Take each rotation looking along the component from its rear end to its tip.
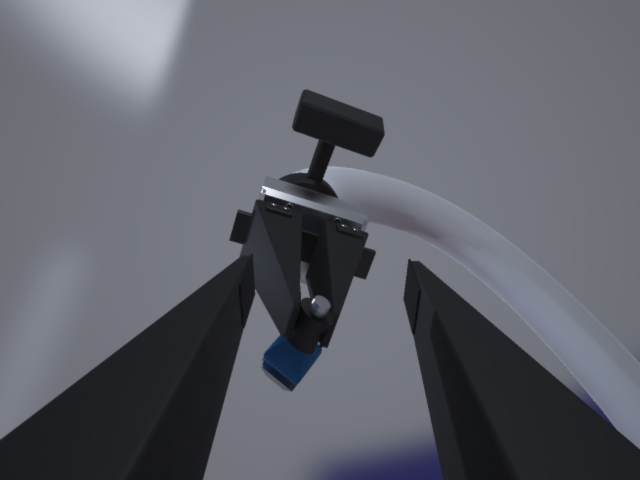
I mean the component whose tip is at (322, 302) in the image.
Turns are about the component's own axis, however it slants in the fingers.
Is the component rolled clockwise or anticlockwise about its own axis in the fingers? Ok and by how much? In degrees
27 degrees anticlockwise
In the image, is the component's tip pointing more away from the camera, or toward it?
Toward
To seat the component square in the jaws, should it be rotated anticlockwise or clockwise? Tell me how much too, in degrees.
27 degrees clockwise
